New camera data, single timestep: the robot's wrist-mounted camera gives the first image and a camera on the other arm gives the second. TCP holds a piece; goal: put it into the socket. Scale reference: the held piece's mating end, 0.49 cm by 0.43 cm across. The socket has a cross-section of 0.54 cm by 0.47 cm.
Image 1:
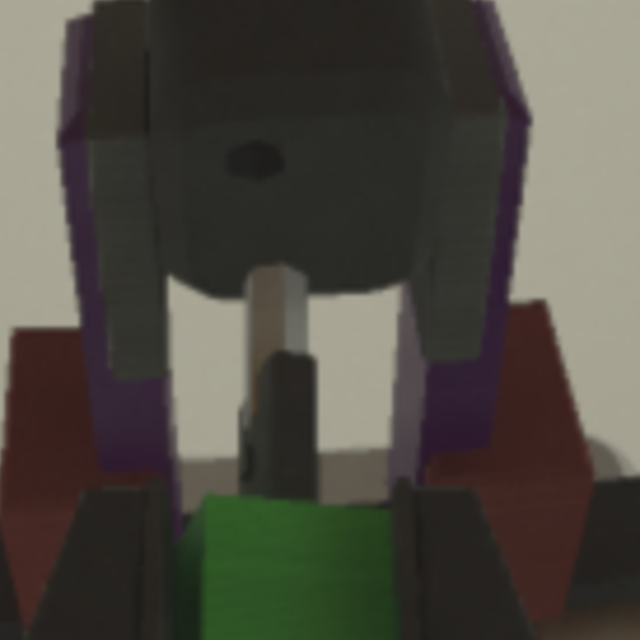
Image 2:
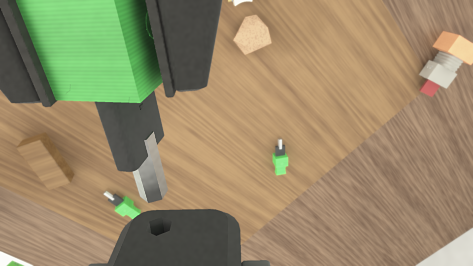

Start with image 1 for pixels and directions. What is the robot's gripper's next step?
Swing the piece's tail end 4° to the right and 4° nearer to the camera, pivoting on its tip. Twist it 14° anticlockwise, as seen from its tail end. Shift the piece 0.8 mm to the left and 2.6 mm nearer to the camera. Then slide it straight in.
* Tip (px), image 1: (275,279)
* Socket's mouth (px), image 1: (256,161)
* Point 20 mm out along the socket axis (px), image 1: (272,370)
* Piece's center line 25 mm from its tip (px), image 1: (277,582)
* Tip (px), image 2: (154,194)
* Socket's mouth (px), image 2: (159,226)
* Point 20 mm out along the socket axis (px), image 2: (145,137)
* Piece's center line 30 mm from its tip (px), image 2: (106,21)
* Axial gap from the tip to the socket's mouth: 9.9 mm
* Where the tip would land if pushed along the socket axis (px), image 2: (161,235)
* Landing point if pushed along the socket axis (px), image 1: (267,181)
